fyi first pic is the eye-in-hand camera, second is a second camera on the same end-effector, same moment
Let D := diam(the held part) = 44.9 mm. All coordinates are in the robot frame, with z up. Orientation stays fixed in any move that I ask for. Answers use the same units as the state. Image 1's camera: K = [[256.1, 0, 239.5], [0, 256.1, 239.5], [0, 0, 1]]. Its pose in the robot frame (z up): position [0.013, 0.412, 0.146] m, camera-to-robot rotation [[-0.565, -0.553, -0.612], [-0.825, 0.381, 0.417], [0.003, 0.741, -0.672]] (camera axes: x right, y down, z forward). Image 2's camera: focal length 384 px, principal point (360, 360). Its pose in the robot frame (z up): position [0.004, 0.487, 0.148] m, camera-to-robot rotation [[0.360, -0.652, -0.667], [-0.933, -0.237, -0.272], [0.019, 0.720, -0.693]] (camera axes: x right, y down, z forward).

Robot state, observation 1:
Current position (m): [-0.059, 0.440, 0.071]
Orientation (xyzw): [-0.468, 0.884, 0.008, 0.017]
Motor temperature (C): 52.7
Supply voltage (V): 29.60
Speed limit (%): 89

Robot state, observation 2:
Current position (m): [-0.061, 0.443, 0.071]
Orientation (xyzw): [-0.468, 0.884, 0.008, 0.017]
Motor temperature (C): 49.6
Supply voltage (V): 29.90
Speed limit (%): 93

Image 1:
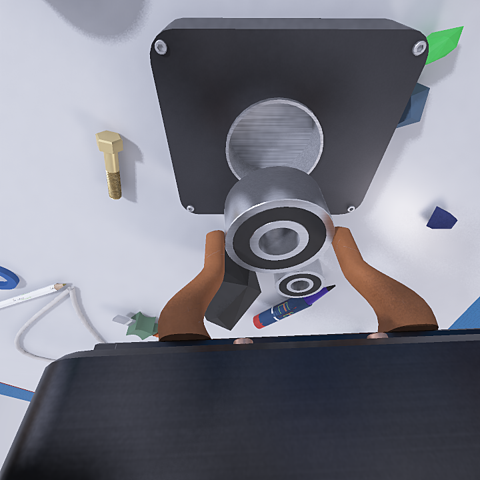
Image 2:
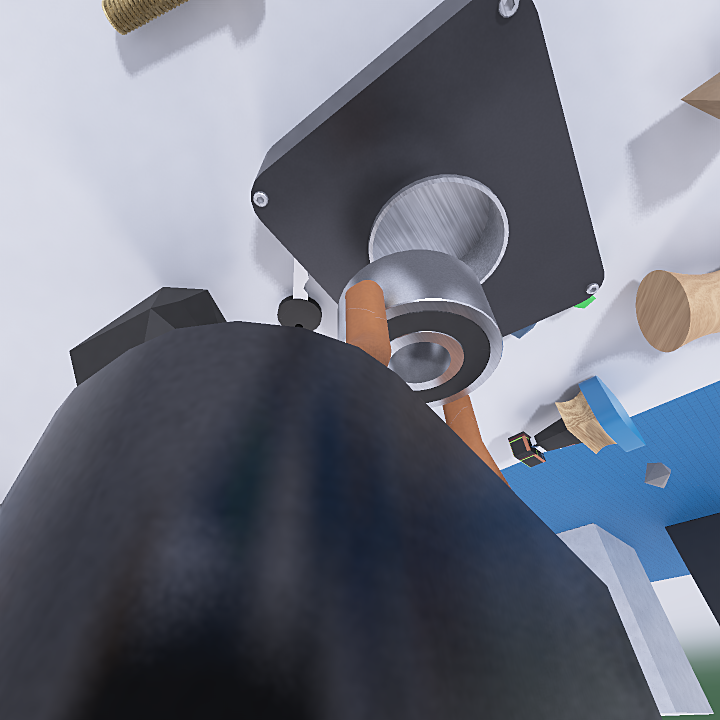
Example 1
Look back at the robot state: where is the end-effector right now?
[-0.061, 0.443, 0.071]

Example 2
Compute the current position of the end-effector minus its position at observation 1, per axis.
[-0.002, 0.003, 0.000]
